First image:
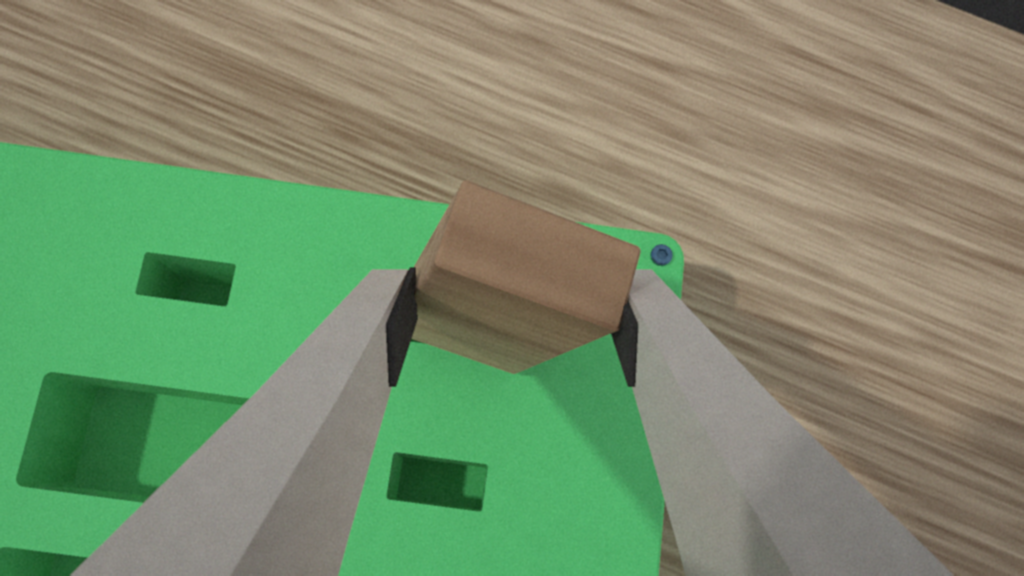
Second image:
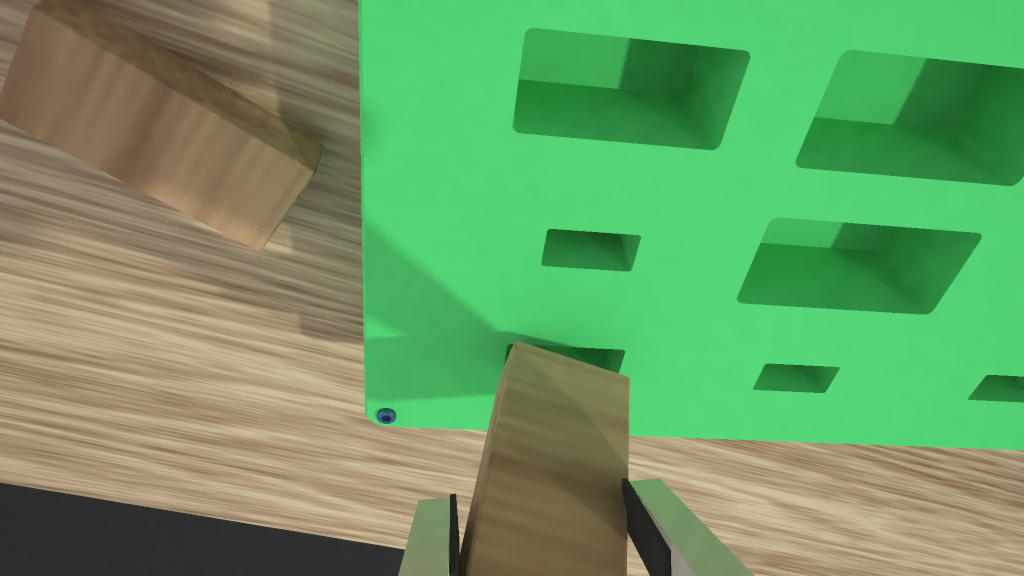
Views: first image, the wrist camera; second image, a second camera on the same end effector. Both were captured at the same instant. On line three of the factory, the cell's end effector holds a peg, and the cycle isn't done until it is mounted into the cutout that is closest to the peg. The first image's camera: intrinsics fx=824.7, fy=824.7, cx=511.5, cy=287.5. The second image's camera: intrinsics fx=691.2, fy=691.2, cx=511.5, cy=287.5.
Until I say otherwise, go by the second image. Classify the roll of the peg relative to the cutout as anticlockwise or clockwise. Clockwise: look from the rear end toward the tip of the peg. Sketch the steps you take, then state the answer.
Across its tip, its midline runs from (509, 358) to (618, 393)
Matched to the cutout, that would run from (507, 365) to (620, 387)
So it's rolled about 10° clockwise
Answer: Clockwise

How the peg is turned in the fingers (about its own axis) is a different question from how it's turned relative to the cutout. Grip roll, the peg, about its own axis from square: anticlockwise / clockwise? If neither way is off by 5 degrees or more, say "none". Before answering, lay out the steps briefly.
Across its tip, its midline runs from (509, 358) to (618, 393)
Square in the fingers, that would run from (507, 370) to (622, 382)
So it's rolled about 17° clockwise
Answer: Clockwise

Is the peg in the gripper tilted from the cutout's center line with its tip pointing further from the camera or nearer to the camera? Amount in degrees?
Further, 3 degrees

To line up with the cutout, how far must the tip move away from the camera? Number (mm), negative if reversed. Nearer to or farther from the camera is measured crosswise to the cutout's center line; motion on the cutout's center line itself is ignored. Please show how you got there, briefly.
Tip at (564, 376), cutout at (562, 367)
Gap along the axis ≈ 5.5 mm
Pushed straight in, it lands at (561, 359)
Its miss has a component of 7.7 px nearer to the camera
Scale that way ≈ 2.88 px/mm
Offset = 7.7 / 2.88 = 2.7 mm
Answer: 2.7
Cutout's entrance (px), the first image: (461, 316)
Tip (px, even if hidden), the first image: (463, 323)
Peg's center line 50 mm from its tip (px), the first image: (524, 270)
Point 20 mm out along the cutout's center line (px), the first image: (460, 295)
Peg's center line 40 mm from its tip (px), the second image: (545, 525)
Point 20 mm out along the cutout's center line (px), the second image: (572, 432)
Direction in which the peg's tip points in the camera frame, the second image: [0.15, -0.61, 0.78]
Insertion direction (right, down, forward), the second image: [-0.05, -0.63, 0.77]
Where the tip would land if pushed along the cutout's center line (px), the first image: (463, 328)

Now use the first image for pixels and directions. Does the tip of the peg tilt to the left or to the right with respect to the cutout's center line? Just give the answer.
Left

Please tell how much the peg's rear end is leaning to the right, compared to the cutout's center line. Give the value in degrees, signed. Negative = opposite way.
11
